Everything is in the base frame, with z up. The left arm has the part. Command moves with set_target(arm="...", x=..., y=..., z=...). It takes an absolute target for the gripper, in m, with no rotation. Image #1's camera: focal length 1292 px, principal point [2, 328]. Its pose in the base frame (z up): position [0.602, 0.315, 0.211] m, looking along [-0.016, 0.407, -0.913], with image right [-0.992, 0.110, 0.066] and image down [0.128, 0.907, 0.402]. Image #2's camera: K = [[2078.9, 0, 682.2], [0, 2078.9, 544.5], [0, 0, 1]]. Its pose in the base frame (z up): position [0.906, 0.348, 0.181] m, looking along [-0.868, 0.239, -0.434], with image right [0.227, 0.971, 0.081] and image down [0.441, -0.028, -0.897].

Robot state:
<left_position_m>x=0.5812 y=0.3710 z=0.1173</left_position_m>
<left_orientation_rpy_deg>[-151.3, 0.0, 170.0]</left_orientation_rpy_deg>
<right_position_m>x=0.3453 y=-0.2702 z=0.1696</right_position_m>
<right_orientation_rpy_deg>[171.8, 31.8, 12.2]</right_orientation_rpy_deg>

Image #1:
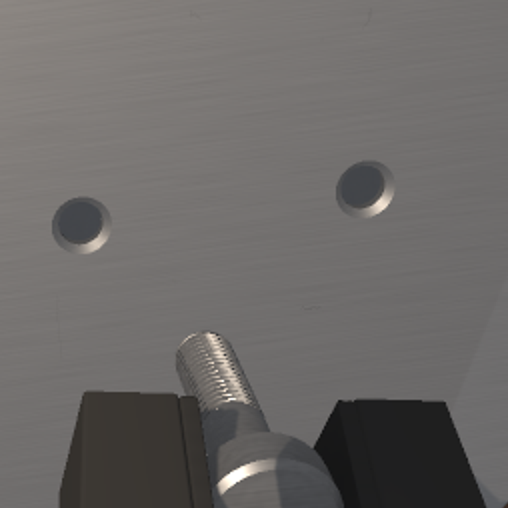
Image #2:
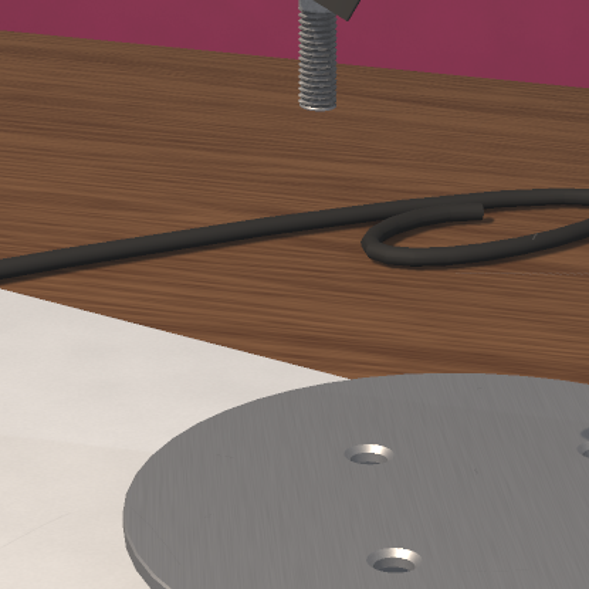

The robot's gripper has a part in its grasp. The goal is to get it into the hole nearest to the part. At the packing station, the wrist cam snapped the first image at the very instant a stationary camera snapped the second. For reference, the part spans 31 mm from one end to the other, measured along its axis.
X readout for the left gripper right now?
0.5812 m
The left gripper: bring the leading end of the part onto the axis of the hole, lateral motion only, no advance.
set_target(arm="left", x=0.5848, y=0.3842, z=0.1173)
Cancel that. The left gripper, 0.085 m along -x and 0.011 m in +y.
set_target(arm="left", x=0.4962, y=0.3820, z=0.1173)
